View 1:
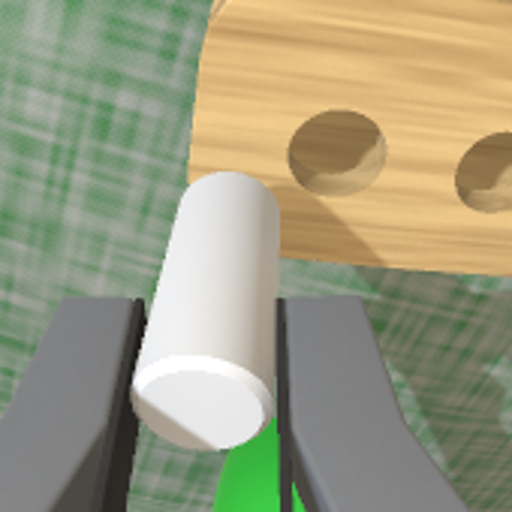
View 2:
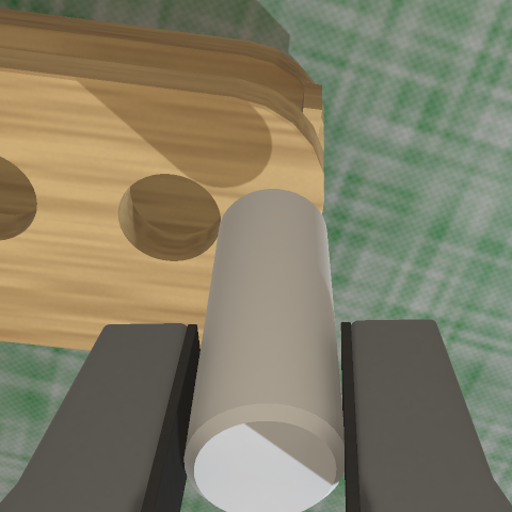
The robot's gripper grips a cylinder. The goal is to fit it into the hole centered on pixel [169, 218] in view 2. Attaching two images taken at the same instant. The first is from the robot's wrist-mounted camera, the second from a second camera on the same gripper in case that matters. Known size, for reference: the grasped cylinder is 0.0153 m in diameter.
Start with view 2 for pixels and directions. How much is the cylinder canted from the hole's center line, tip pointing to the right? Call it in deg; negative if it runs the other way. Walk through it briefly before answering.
Tip at [273, 231]
30 mm back along its center line: [267, 393]
If it were straight, that would be at [255, 391]
The difference has a component of 13.2 px to the right
At about 9.5 px/mm, that's 13.2 / 9.5 = 1.4 mm
Its tail end leans asin(1.4 / 30) = 3° that way, so its tip points to the left
Final answer: -3
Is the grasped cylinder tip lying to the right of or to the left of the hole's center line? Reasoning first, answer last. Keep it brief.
Tip at [273, 231], hole at [169, 218]
Gap along the axis ≈ 10.1 mm
Pushed straight in, it lands at [277, 195]
Its miss has a component of 99.2 px to the right
Scale that way ≈ 6.43 px/mm
Offset = 99.2 / 6.43 = 15.4 mm
Final answer: Right
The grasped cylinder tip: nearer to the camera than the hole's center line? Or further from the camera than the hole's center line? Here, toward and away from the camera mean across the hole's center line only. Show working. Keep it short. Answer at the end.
View 2: tip at [273, 231], hole at [169, 218]
View 1: tip at [229, 212], hole at [337, 155]
Let g be the gap along the axis, d the offset away from view 2's camera, and s the offset to the right in view 2
s ≈ 15.4 mm
In view 2 it looks -2.8 mm out along the axis: 0.56 g + 0.82 d - 0.1 s = -2.8
In view 1 it looks 5.1 mm out along the axis: 0.49 g - 0.77 d - 0.42 s = 5.1
Solving: g = 10.2 mm, d = -8.5 mm
Final answer: Nearer
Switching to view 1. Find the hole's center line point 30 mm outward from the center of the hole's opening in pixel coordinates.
[361, 270]
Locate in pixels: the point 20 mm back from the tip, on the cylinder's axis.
[217, 296]
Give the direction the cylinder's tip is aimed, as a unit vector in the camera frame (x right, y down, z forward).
[0.05, -0.42, 0.91]
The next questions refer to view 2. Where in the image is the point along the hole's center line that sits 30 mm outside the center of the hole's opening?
[121, 354]
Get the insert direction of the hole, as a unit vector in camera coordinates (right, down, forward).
[0.00, -0.43, 0.90]
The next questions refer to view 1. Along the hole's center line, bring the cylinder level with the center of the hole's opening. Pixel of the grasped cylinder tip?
[232, 178]
